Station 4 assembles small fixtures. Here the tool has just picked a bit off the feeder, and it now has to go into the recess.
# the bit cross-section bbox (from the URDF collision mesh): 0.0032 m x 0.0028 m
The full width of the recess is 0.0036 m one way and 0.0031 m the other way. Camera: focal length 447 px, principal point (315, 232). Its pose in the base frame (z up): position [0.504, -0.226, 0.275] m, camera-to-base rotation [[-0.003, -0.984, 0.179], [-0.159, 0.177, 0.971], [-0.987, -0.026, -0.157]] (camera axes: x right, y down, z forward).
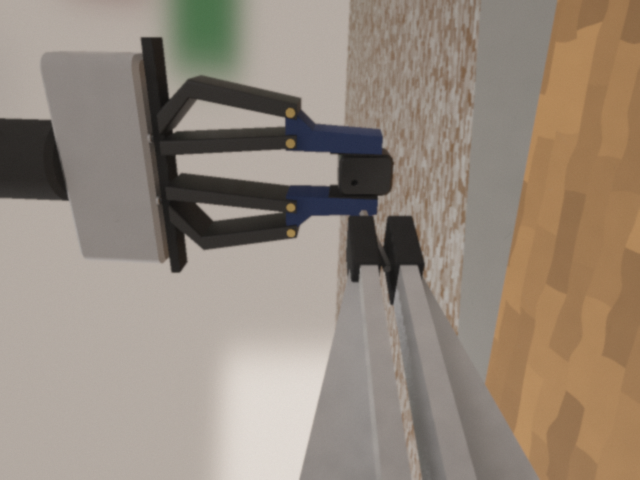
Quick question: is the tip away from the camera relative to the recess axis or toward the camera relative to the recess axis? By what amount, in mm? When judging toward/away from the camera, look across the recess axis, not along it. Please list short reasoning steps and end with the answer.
Tip at (363, 213), recess at (354, 183)
Gap along the axis ≈ 69.6 mm
Pushed straight in, it lands at (349, 163)
Its miss has a component of 20.3 px toward the camera
Scale that way ≈ 1.85 px/mm
Offset = 20.3 / 1.85 = 11.0 mm
Answer: toward, 11.0 mm

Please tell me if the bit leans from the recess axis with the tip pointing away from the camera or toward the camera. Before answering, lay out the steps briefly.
If it were straight, the bit would be seen about 23° from end-on
It's seen about 33° from end-on
Its tail end leans 33 - 23 = 10° away from the camera, so its tip points toward the camera
Answer: toward

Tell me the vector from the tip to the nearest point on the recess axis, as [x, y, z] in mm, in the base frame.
[-8.7, 5.5, -3.8]

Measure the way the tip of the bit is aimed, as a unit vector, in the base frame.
[0.68, 0.73, 0.01]

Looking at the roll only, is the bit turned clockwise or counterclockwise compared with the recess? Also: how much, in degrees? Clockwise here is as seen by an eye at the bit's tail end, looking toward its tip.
Unclear from this view: somewhere between 13 degrees clockwise and 28 degrees counterclockwise. I'd look again from closer, or from another side.

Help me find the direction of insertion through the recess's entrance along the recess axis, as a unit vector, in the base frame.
[0.57, 0.81, -0.13]

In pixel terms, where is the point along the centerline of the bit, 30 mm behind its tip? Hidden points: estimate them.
(384, 261)

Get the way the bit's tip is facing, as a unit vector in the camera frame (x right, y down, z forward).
[-0.13, -0.54, 0.83]

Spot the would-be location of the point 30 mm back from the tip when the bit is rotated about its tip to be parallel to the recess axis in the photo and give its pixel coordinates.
(372, 248)
